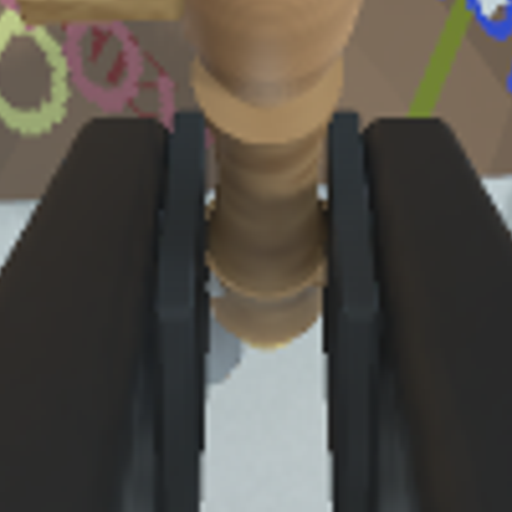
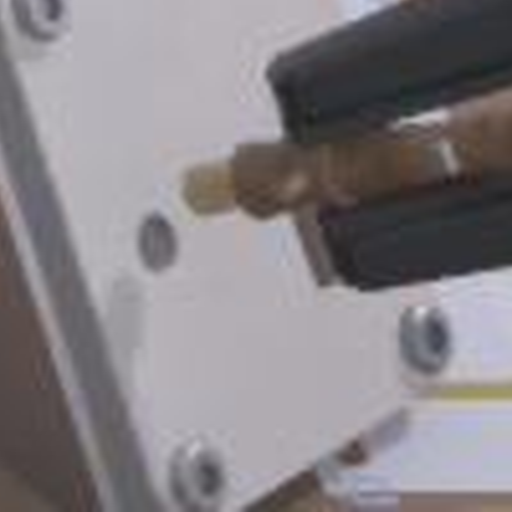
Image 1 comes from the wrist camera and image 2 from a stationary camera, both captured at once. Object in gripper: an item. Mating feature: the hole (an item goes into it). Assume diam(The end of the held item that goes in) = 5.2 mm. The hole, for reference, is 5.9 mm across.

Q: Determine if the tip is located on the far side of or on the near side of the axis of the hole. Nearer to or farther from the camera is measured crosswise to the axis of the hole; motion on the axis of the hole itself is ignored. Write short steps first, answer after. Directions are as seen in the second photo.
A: The second photo: tip at [197, 190], hole at [157, 244]
The first photo: tip at [267, 313], hole at [200, 344]
Let g be the gap along the axis, d the offset away from the second photo's camera, and s the offset downward in the second photo
s ≈ -4.9 mm
In the second photo it looks 4.6 mm out along the axis: 0.75 g + 0.66 d = 4.6
In the first photo it looks 1.0 mm out along the axis: 0.31 g - 0.84 d + 0.44 s = 1.0
Solving: g = 7.1 mm, d = -1.1 mm
=> near side
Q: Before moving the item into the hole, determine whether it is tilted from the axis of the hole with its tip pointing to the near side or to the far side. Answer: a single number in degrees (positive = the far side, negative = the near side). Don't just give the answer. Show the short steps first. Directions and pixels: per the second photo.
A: If it were straight, the item would be seen about 49° from end-on
It's seen about 52° from end-on
Its rear end leans 52 - 49 = 3° to the far side, so its tip points to the near side
=> -3
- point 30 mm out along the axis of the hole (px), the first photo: [162, 188]
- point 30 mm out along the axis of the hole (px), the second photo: [393, 225]
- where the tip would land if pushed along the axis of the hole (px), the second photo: [143, 195]
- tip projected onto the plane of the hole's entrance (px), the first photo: [271, 345]
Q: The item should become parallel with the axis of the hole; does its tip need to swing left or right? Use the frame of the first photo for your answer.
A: right
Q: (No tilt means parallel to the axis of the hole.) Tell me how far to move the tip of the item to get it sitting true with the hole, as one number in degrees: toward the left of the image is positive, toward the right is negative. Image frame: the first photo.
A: -2°
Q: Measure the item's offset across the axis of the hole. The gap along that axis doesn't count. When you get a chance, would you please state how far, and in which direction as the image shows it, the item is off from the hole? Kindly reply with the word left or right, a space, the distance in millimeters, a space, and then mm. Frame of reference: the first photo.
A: right 4.9 mm
